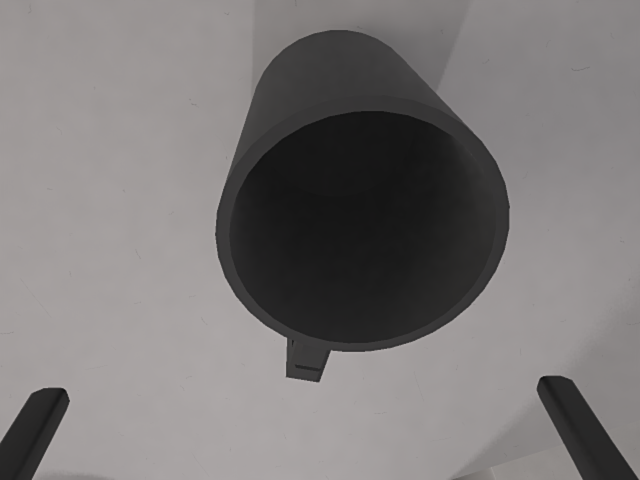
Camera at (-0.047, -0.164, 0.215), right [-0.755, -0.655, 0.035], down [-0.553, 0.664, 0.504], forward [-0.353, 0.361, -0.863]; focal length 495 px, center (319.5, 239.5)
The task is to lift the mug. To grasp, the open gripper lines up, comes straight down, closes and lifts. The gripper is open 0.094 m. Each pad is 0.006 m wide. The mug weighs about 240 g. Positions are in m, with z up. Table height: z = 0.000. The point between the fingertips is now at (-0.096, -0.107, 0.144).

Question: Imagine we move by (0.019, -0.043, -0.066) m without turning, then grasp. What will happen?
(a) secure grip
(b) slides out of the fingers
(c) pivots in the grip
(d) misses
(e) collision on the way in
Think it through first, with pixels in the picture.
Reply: Open fingertips: (177, 86) and (524, 84)
Their height above the table: 0.078 m
Way in: clear.
The fingers overlap it by 0.026 m from their tips.
They meet a corner or a slope.
That's too steep for friction to hold.
Answer: b

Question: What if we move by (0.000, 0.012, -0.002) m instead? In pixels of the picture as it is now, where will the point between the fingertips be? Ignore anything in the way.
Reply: (270, 416)

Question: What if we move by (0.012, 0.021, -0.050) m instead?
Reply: (228, 282)

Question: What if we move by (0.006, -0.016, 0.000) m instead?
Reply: (339, 326)

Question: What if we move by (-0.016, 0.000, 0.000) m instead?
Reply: (363, 423)
